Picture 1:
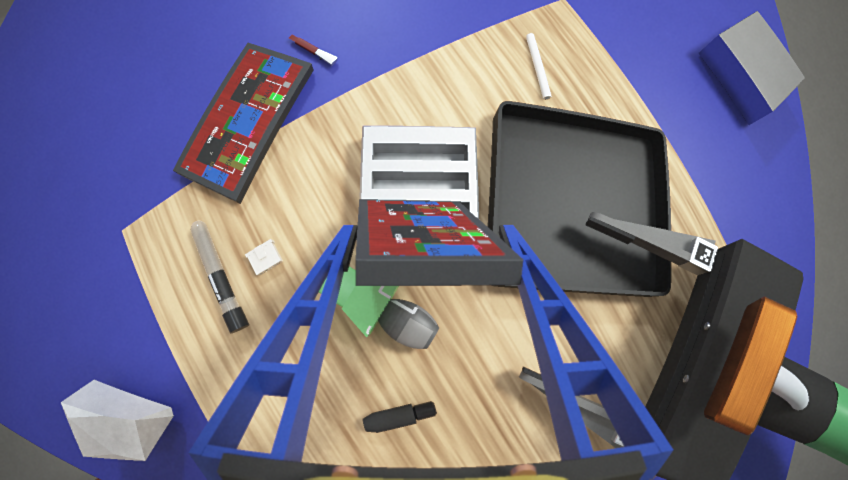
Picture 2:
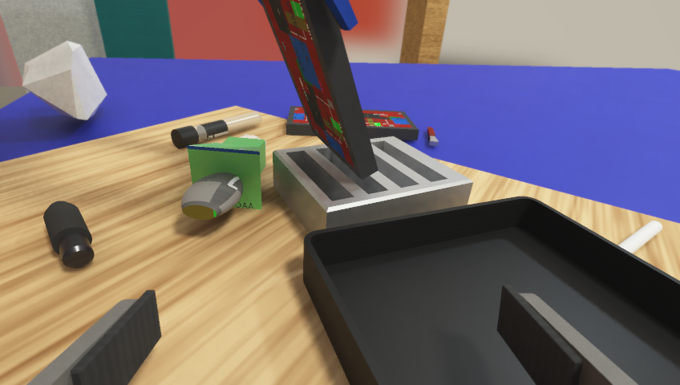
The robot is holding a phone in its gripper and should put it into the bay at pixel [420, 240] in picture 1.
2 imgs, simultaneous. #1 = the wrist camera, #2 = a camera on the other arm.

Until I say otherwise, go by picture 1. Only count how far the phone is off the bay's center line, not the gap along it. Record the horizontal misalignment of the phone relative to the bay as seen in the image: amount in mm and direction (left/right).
7.2 mm left
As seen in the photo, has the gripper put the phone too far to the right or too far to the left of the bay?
It has put it too far to the left.
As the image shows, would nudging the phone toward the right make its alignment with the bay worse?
No
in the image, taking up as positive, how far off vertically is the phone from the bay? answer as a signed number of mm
+18.3 mm
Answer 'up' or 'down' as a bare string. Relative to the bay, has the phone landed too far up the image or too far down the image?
up
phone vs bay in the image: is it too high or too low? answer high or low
high
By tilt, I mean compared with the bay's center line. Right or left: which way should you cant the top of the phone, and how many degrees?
Left, 5 degrees
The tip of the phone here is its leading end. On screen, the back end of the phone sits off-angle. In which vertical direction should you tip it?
Up
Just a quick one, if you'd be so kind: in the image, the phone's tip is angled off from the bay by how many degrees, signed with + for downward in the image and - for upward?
-24°
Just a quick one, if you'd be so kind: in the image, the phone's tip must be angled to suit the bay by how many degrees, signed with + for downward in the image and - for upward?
+24°
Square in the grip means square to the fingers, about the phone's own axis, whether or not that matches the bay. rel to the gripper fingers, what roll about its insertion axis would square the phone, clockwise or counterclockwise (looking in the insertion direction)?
counterclockwise
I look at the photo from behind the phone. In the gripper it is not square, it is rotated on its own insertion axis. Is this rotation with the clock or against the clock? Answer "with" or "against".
with
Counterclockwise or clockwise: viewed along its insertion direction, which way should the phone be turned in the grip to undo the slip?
It should be turned counterclockwise in the grip.
